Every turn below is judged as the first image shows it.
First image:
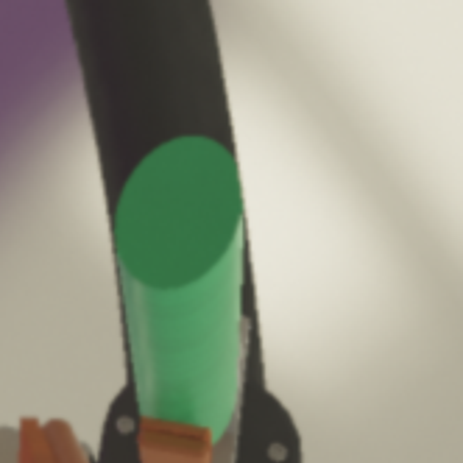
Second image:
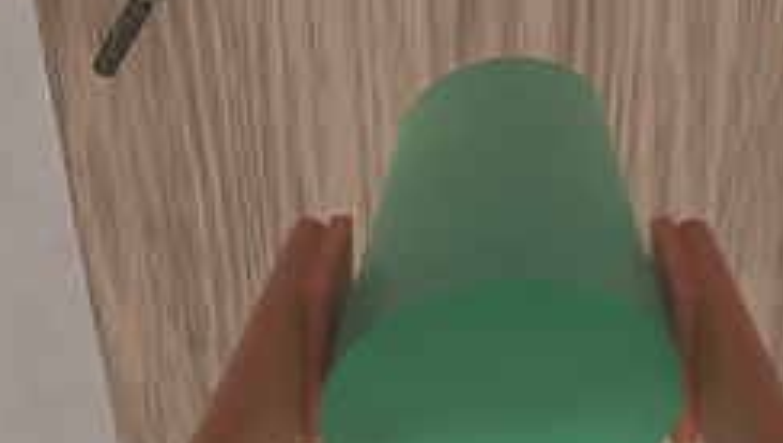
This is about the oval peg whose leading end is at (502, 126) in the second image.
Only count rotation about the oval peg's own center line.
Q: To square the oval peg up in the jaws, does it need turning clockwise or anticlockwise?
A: Anticlockwise
